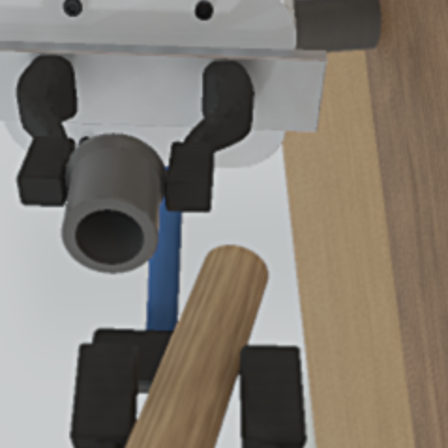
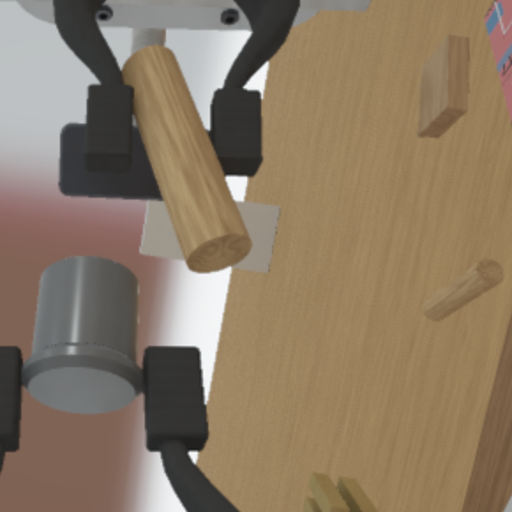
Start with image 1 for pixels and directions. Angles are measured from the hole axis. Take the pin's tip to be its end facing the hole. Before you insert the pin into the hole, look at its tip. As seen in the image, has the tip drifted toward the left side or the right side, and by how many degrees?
The right side, 16 degrees
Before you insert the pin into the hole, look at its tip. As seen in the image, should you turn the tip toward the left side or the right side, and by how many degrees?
The left side, 16 degrees
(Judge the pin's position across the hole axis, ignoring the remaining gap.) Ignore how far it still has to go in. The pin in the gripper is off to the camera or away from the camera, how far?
Away from the camera, 2.7 mm.
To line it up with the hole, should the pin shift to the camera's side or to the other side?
the camera's side
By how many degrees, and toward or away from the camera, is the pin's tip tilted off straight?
3 degrees, toward the camera.
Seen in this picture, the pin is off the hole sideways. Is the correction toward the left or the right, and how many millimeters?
Toward the left, 25.7 mm
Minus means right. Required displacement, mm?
25.7 mm
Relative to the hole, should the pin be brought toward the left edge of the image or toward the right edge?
It should be brought toward the left edge.
